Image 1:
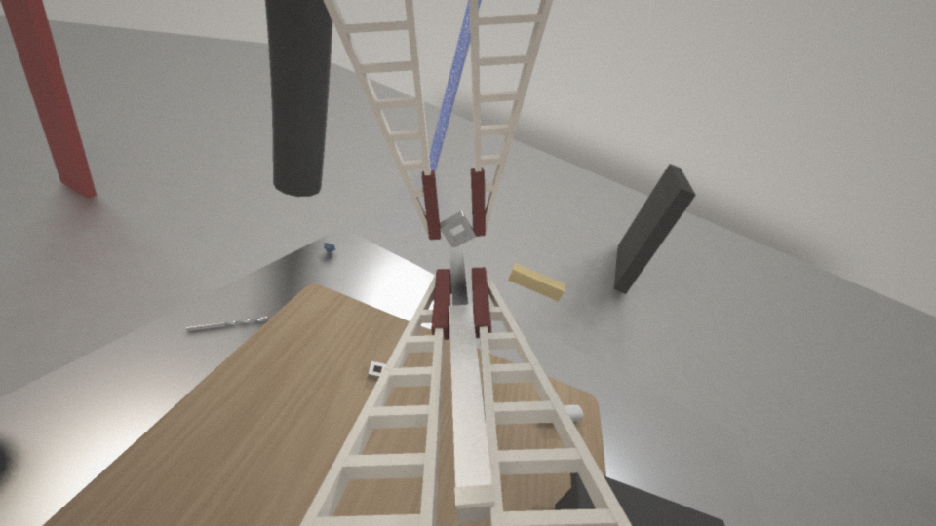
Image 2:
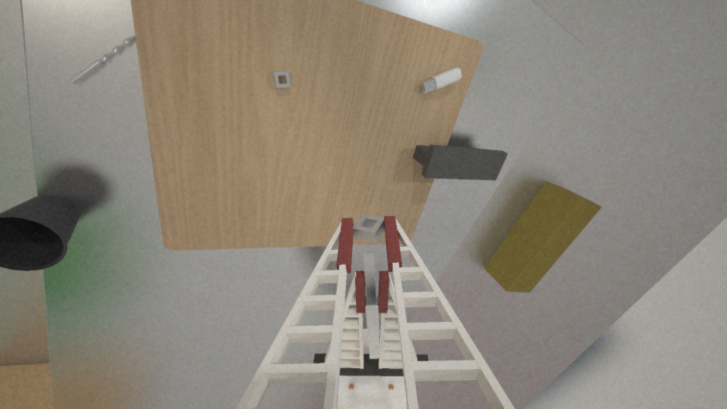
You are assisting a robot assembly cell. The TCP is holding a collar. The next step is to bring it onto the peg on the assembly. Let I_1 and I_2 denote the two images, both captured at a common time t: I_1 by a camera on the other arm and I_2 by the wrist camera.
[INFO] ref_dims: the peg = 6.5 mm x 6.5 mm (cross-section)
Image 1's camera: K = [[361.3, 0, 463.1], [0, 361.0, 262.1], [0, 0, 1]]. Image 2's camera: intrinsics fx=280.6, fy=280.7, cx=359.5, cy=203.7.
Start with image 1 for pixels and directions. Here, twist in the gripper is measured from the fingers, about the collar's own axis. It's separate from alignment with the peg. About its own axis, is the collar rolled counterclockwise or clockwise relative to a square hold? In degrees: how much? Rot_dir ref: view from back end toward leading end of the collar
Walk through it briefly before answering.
Across its leading end, its midline runs from (446, 239) to (470, 226)
Square in the fingers, that would run from (444, 234) to (471, 231)
So it's rolled about 25° clockwise
Answer: 25° clockwise
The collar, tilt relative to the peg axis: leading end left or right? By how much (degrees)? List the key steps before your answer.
Leading end at (458, 233)
10 mm back along its center line: (456, 225)
If it were straight, that would be at (457, 224)
The difference has a component of 1.3 px left
At about 1.77 px/mm, that's 1.3 / 1.77 = 0.7 mm
Its back end leans asin(0.7 / 10) = 4° that way, so its leading end points right
Answer: 4° right
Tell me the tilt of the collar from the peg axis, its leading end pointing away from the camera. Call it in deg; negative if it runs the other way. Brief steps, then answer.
Leading end at (458, 233)
10 mm back along its center line: (456, 225)
If it were straight, that would be at (457, 224)
The difference has a component of 0.8 px away from the camera
At about 1.55 px/mm, that's 0.8 / 1.55 = 0.5 mm
Its back end leans asin(0.5 / 10) = 3° that way, so its leading end points towards the camera
Answer: -3
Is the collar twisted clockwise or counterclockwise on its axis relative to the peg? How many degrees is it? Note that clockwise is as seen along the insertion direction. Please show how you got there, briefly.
Across its leading end, its midline runs from (446, 239) to (470, 226)
Matched to the peg, that would run from (444, 234) to (471, 231)
So it's rolled about 25° clockwise
Answer: 25° clockwise
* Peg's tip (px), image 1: (456, 252)
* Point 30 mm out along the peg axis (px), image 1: (454, 223)
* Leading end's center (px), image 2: (370, 233)
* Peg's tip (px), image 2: (368, 257)
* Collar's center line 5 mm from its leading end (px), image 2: (369, 226)
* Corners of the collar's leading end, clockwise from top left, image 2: (364, 224), (386, 228), (376, 243), (353, 238)
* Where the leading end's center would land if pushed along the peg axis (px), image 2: (371, 256)
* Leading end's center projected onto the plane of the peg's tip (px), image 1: (460, 252)
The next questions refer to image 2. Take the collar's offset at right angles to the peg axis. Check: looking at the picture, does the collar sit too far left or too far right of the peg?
Too far right
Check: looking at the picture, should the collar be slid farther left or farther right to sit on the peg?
Farther left
